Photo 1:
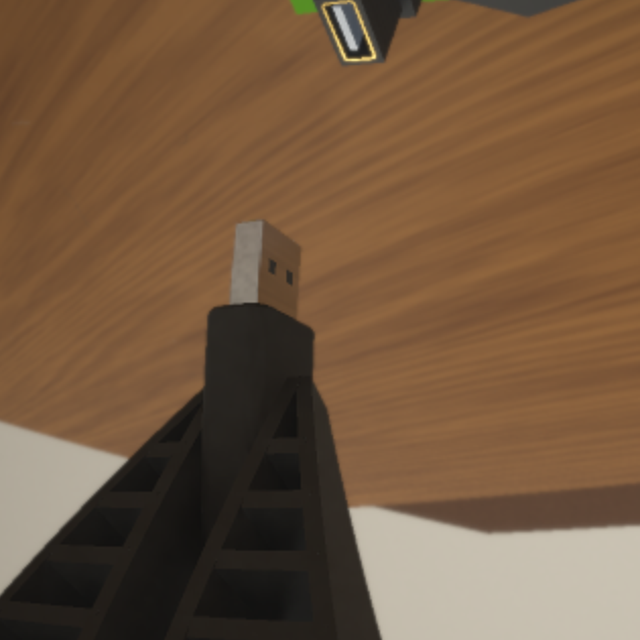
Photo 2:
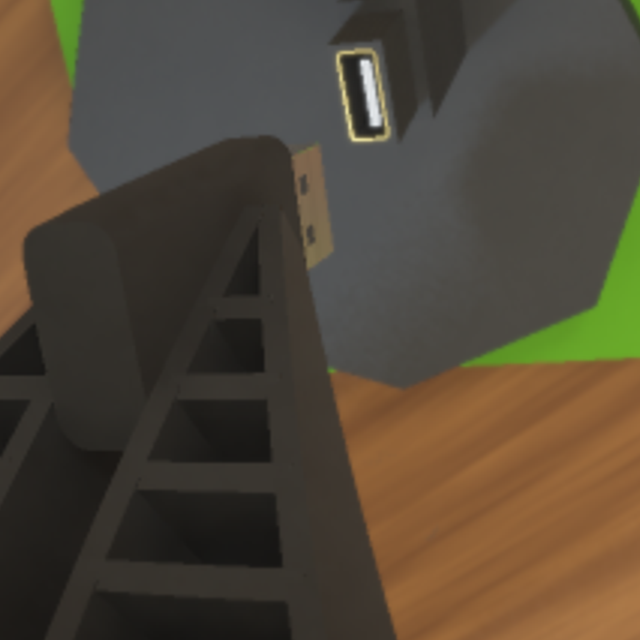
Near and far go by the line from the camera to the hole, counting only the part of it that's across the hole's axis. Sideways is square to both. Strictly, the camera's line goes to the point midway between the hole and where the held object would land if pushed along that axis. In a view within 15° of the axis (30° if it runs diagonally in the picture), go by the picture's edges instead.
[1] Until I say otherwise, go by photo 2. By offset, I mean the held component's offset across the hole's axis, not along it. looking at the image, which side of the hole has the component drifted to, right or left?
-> right
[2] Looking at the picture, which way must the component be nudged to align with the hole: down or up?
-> Down
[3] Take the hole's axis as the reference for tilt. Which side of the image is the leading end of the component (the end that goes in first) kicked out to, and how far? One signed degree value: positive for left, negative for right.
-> -4°
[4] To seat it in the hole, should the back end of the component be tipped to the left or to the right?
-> right
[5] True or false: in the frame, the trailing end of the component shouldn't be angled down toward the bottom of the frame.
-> False
